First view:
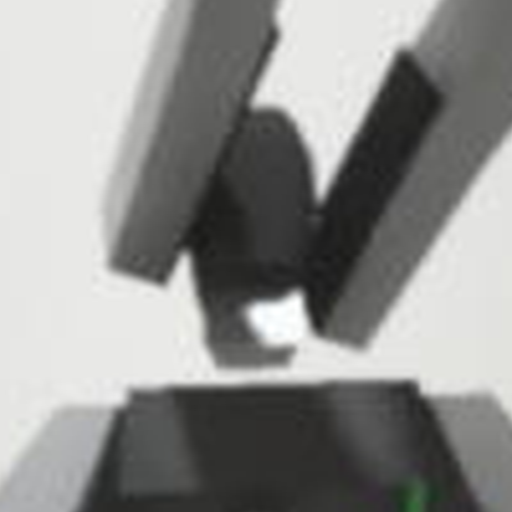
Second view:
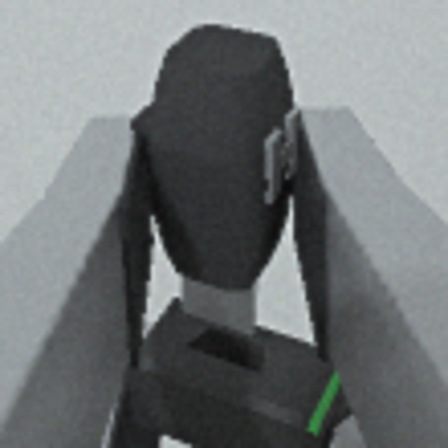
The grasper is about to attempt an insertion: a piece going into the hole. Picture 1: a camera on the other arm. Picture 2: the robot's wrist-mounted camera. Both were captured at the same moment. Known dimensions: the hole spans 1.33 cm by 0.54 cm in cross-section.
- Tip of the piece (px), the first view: (252, 357)
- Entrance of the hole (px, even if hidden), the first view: (253, 422)
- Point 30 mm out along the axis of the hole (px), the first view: (250, 247)
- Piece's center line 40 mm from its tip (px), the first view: (249, 160)
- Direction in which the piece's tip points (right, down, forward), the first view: [0.00, 0.74, -0.68]
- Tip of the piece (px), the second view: (224, 315)
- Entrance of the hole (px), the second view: (230, 348)
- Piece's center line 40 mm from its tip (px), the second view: (222, 82)
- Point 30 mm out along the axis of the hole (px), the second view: (224, 197)
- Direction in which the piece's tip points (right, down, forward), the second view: [0.03, 0.85, 0.53]
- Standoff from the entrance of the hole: 9 mm
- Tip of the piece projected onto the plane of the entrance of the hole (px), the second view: (225, 355)
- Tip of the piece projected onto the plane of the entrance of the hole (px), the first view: (253, 413)

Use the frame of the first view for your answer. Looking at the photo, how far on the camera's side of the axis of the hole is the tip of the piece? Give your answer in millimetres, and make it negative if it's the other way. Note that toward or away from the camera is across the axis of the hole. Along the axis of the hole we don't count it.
2

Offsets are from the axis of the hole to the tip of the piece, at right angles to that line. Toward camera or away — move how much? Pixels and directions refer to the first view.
2 mm away from the camera.

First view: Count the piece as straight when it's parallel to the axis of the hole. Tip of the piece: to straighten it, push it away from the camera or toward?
Away

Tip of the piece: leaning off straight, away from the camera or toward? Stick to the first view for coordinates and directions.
Toward
